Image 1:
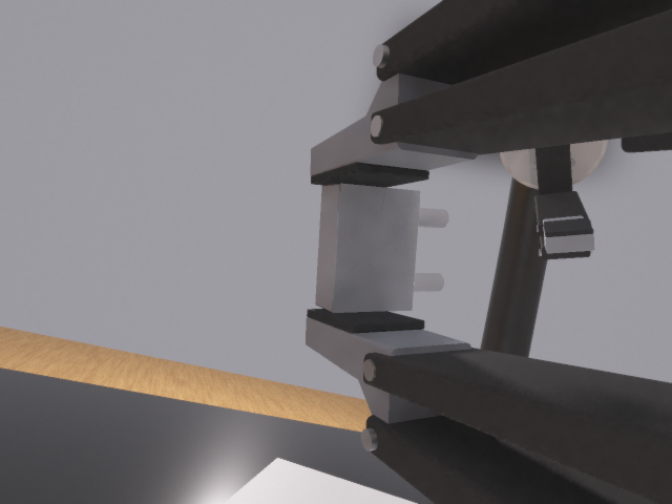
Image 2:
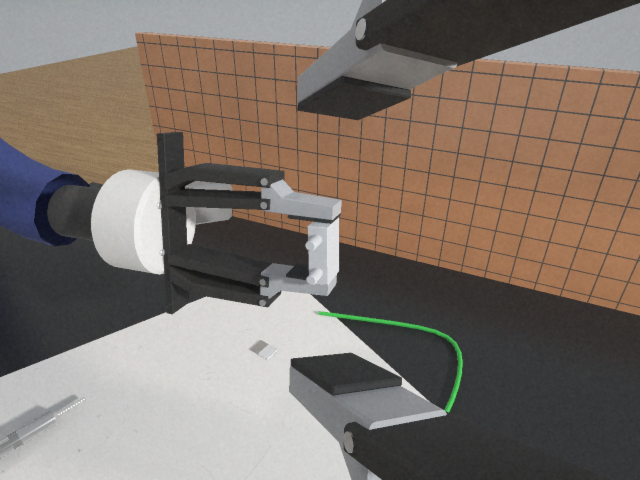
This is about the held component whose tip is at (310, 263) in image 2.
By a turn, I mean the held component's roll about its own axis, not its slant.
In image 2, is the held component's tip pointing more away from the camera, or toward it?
toward
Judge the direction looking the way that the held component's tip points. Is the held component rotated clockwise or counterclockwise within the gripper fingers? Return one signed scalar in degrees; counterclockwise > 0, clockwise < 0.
-4.0
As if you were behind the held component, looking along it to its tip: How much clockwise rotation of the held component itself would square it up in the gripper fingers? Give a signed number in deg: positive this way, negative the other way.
-4.0
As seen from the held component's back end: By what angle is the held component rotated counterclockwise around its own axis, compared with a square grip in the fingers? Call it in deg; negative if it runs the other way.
-4.0
